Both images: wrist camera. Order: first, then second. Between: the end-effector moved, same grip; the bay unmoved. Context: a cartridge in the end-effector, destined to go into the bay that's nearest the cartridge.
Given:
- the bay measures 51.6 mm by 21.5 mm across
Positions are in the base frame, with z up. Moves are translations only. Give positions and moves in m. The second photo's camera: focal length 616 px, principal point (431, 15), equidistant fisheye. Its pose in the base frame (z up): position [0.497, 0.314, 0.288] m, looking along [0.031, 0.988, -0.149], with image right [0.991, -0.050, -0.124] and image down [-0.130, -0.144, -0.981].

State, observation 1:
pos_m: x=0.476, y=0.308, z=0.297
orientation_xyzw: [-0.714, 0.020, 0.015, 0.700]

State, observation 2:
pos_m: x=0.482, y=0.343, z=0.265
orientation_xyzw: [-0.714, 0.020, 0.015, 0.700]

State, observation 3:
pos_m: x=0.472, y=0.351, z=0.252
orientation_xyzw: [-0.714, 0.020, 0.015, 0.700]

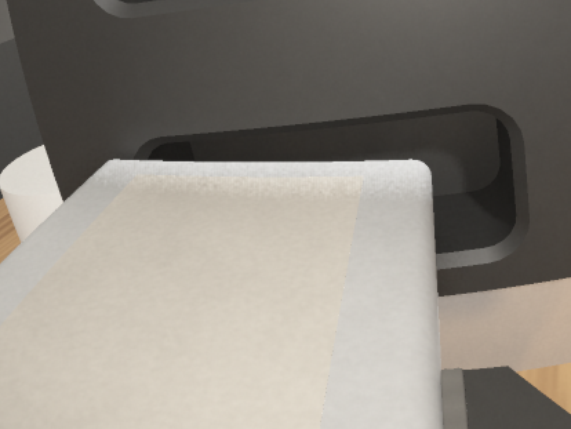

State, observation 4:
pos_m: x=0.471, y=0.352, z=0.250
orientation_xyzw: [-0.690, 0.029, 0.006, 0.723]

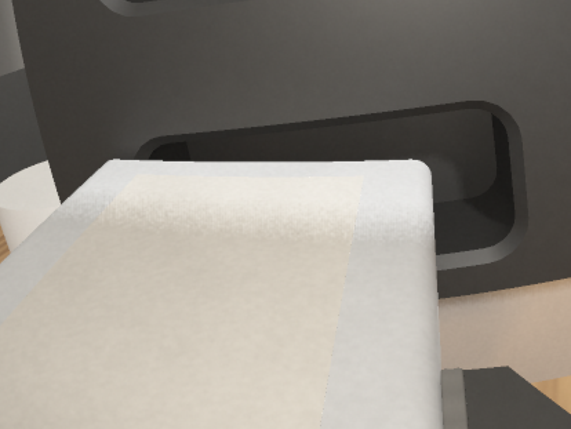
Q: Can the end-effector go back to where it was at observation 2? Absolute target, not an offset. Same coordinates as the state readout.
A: x=0.482, y=0.343, z=0.265
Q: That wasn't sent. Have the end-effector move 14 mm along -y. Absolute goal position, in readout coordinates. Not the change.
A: x=0.471, y=0.338, z=0.250
